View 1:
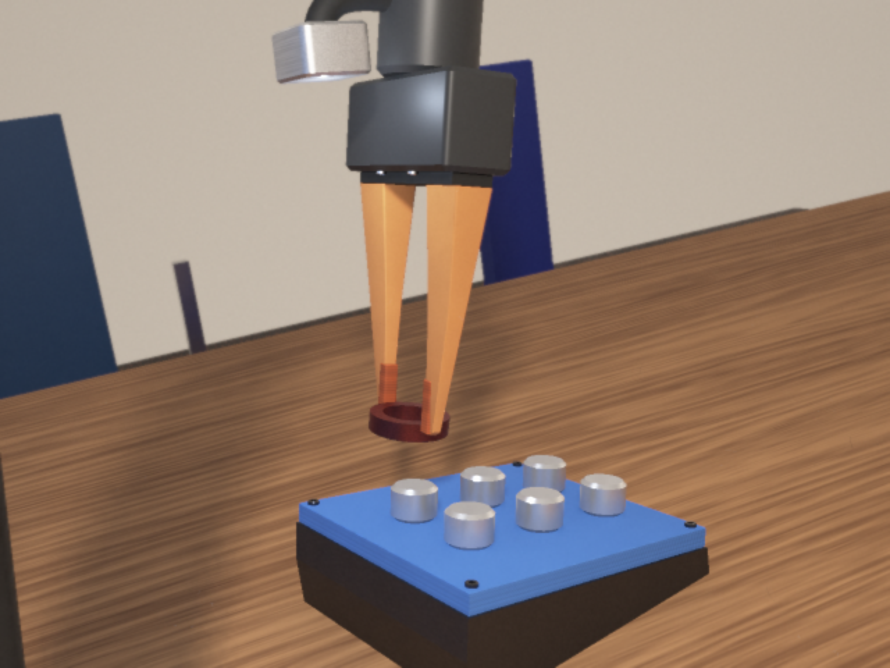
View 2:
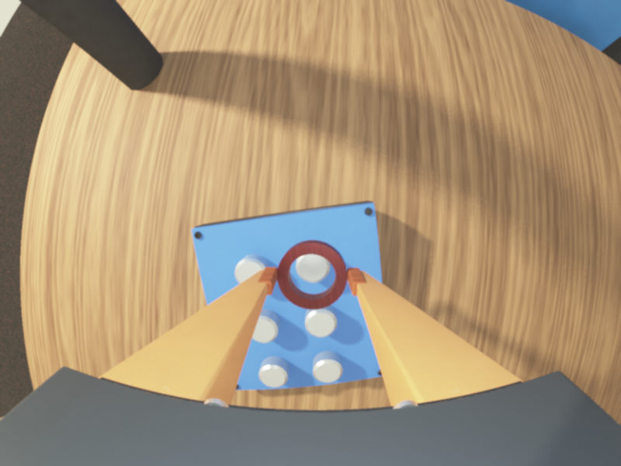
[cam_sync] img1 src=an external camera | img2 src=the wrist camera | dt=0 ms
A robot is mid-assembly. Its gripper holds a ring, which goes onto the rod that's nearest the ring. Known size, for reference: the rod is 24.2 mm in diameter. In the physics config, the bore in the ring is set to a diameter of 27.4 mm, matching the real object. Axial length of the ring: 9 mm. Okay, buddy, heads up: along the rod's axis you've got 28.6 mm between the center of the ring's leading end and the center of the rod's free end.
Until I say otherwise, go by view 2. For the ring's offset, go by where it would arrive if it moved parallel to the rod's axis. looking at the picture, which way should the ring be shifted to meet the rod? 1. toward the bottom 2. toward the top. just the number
1
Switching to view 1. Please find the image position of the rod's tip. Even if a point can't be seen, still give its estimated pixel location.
(414, 484)
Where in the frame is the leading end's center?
(408, 430)
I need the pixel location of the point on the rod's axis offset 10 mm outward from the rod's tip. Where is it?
(415, 465)
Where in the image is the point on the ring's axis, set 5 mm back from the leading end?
(409, 420)
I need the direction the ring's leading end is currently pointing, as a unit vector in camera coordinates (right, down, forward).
[-0.09, 0.98, 0.20]
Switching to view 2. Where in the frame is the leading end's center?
(312, 272)
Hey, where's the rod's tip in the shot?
(312, 267)
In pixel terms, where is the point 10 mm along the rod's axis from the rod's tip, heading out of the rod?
(312, 271)
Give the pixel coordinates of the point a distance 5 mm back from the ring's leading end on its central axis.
(312, 275)
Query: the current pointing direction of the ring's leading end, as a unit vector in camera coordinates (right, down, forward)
[0.09, -0.15, 0.98]
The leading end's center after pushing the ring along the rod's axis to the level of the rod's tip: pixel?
(312, 261)
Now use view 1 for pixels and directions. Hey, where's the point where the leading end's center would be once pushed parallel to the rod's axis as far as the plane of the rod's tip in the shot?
(407, 485)
